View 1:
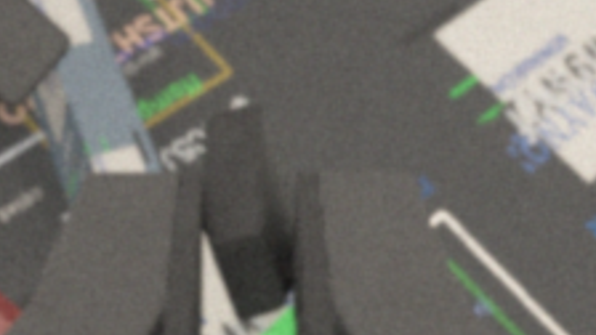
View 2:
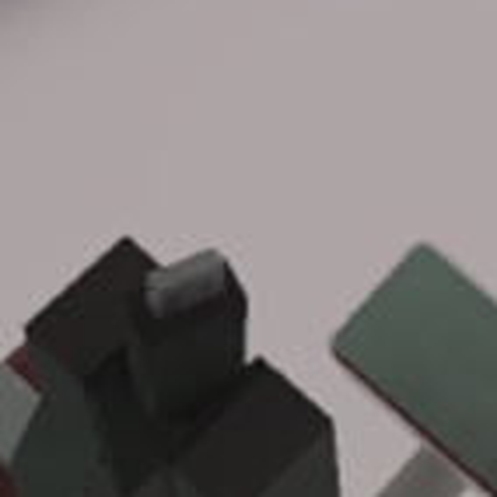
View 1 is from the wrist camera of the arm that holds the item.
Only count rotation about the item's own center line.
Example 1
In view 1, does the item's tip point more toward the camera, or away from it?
Away
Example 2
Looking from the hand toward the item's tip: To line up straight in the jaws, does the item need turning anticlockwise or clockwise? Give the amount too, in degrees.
19 degrees clockwise
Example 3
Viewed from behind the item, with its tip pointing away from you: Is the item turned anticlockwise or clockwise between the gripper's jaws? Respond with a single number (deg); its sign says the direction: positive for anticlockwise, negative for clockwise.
19
